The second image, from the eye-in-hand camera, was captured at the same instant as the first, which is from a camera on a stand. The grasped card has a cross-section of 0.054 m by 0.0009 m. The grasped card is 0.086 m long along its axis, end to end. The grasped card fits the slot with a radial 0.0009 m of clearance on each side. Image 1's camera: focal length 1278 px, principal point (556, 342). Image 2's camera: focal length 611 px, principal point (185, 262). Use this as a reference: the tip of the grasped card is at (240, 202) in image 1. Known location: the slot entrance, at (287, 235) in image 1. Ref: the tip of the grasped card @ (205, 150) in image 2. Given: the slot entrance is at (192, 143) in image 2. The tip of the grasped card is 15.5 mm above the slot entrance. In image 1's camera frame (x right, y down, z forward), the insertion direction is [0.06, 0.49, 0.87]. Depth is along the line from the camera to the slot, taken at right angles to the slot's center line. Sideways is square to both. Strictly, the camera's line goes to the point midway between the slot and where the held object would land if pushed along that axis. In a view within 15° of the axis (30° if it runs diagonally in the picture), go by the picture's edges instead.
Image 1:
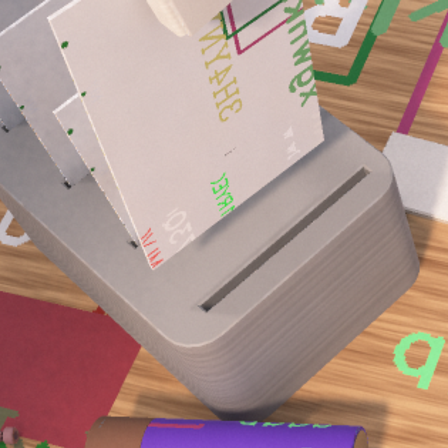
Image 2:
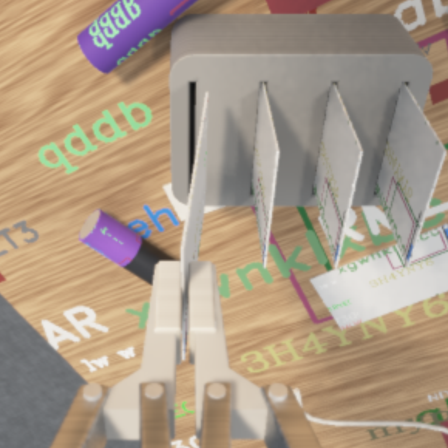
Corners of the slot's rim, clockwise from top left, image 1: (199, 304), (362, 165), (369, 170), (206, 310)
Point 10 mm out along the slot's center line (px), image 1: (277, 213)
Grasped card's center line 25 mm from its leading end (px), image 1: (223, 140)
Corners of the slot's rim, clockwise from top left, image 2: (189, 82), (196, 82), (194, 195), (189, 195)
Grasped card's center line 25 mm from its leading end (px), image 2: (200, 188)
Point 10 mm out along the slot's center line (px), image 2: (192, 155)
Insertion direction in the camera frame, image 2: [0.00, -0.66, 0.75]
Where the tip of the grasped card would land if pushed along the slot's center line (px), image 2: (204, 132)
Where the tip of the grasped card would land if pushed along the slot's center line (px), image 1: (257, 238)
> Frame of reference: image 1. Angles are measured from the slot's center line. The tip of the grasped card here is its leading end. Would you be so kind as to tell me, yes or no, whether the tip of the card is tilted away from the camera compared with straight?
Yes
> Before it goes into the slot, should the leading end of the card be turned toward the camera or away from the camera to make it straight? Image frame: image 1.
toward
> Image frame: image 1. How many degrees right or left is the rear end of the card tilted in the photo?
5.9° right.
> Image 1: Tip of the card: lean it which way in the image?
Right
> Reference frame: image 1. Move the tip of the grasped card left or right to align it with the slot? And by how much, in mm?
7.0 mm right
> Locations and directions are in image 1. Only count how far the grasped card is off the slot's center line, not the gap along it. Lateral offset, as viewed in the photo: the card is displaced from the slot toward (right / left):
Left
